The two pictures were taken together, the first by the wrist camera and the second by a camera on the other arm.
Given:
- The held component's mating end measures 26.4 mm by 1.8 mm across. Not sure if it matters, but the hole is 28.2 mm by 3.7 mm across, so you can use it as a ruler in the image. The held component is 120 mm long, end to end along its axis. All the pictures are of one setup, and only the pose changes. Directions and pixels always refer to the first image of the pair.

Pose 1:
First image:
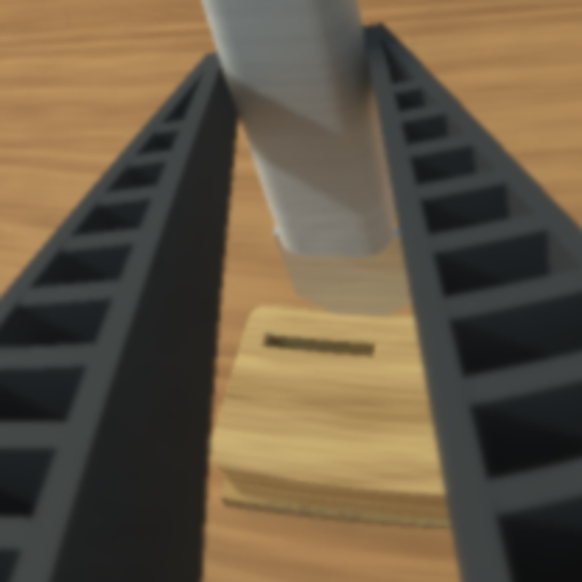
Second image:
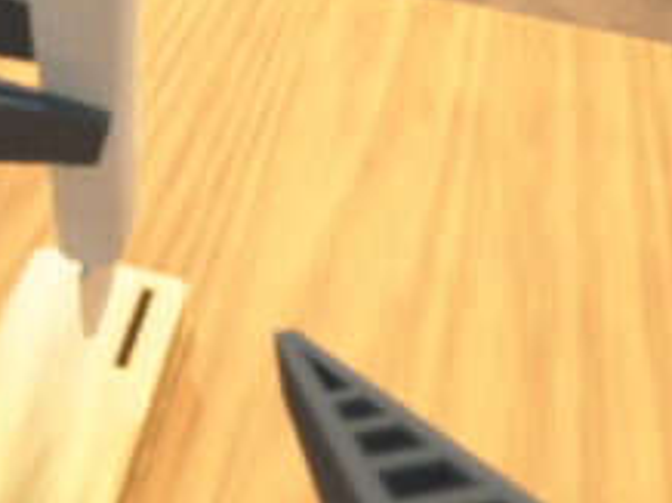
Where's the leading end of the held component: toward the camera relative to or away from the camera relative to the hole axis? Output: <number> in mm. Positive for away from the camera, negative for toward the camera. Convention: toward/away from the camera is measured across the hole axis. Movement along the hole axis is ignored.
-10.0
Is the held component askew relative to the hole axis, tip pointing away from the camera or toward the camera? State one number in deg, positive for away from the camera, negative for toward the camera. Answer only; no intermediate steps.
0
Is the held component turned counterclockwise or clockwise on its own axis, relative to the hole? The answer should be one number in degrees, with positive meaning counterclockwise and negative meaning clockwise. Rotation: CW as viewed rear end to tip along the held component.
2

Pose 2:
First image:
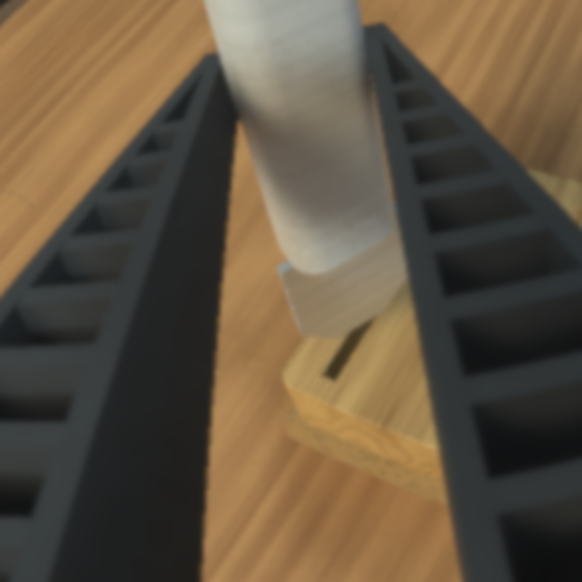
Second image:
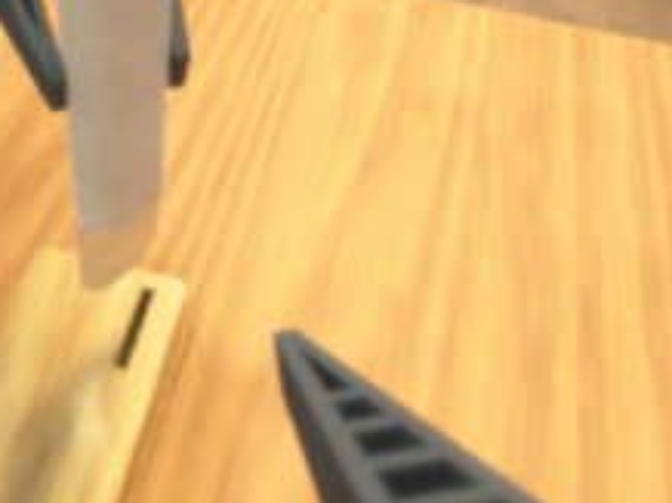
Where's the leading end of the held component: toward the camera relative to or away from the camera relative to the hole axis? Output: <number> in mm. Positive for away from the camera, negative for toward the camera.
-7.4
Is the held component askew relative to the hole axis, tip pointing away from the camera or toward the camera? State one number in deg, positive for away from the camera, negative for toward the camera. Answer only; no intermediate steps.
-2
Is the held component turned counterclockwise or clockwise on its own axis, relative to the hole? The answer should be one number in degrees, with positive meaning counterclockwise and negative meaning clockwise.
-29

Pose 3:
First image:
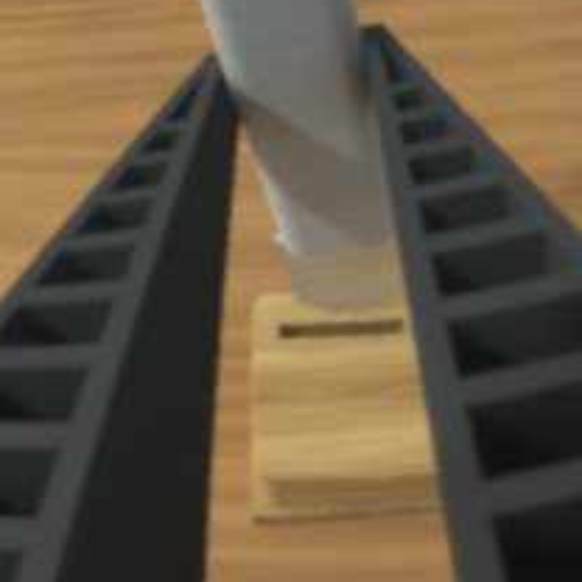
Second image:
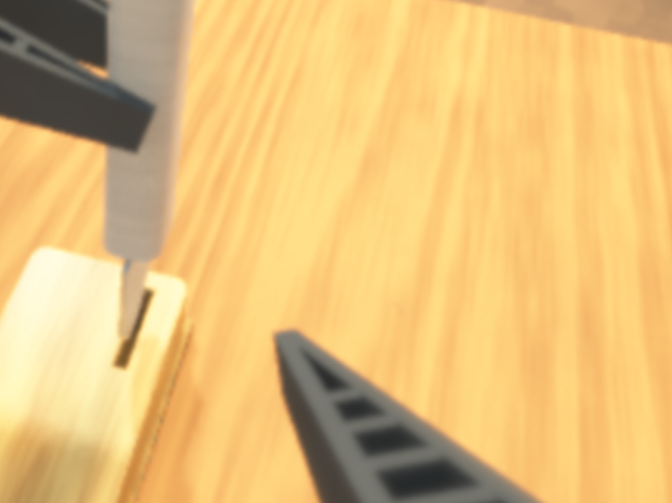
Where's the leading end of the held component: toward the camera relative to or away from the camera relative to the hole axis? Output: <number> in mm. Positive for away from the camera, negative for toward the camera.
1.0
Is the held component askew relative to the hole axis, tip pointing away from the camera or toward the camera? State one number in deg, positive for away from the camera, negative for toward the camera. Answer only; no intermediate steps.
1
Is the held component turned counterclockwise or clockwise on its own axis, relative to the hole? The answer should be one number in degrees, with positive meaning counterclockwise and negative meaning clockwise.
2
